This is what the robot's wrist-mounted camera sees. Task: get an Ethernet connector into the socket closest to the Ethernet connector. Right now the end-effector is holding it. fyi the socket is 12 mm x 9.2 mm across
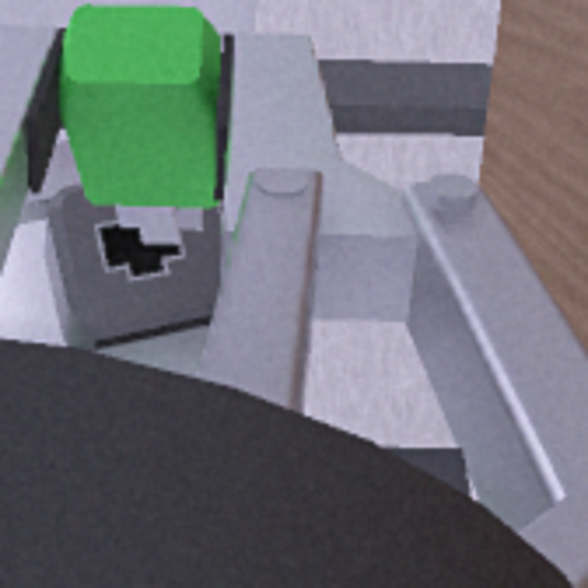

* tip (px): (162, 208)
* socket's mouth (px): (140, 241)
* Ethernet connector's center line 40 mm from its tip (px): (140, 78)
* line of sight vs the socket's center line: 22°
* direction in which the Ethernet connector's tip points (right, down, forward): [0.01, 0.44, 0.90]
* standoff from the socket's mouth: 2.1 cm
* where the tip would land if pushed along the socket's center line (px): (147, 259)
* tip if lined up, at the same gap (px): (154, 188)

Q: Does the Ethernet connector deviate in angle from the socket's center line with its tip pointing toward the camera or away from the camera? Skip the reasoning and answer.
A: away

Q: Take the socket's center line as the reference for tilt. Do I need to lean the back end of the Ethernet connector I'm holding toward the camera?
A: No.

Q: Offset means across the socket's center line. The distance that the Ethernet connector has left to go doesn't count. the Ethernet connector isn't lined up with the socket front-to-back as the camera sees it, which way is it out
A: forward, toward the camera

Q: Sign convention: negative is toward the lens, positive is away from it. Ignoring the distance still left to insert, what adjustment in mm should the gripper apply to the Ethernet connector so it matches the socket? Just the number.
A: 3

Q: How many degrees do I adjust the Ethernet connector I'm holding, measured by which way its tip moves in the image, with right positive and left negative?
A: -10°

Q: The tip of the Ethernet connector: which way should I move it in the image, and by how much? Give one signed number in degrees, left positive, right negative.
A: 10°

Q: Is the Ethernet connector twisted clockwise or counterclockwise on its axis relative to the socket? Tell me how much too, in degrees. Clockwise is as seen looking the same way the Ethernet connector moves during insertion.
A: clockwise, 17°

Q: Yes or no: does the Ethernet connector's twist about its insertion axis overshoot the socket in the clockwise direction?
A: Yes
